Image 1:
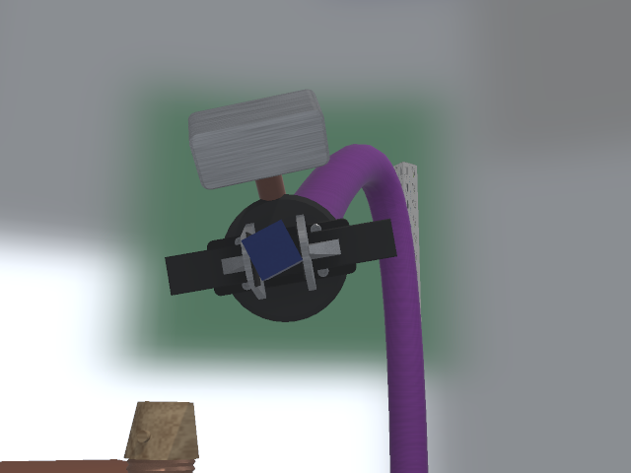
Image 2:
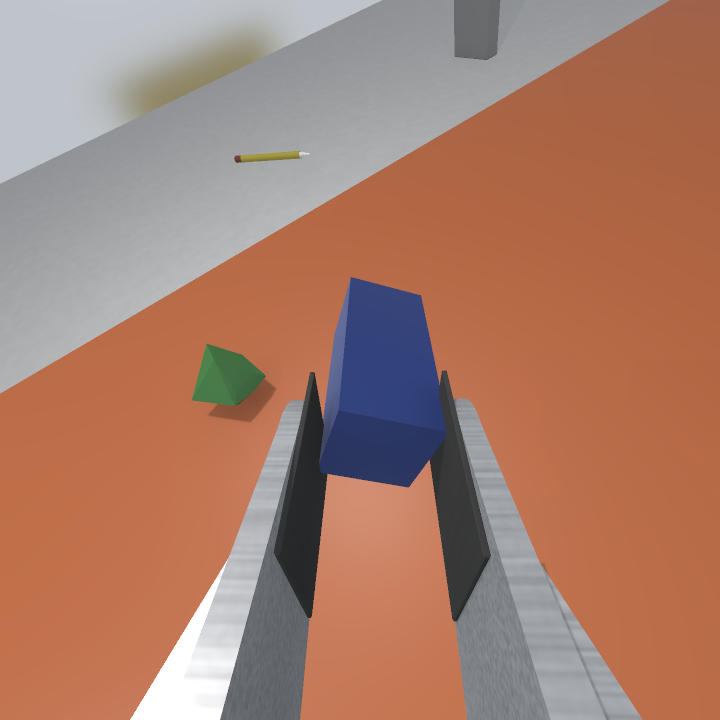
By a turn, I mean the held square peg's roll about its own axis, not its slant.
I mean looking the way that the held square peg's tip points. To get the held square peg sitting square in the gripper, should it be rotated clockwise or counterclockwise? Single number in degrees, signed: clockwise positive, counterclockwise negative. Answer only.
-18
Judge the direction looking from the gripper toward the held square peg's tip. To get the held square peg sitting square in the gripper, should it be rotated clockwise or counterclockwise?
Counterclockwise
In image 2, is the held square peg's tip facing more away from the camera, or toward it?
Away
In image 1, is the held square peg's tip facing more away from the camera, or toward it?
Toward
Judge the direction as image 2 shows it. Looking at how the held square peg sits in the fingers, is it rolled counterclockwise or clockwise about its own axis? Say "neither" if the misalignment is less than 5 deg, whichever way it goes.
Clockwise
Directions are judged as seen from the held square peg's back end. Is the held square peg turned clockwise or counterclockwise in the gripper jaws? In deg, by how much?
Clockwise, 18 deg
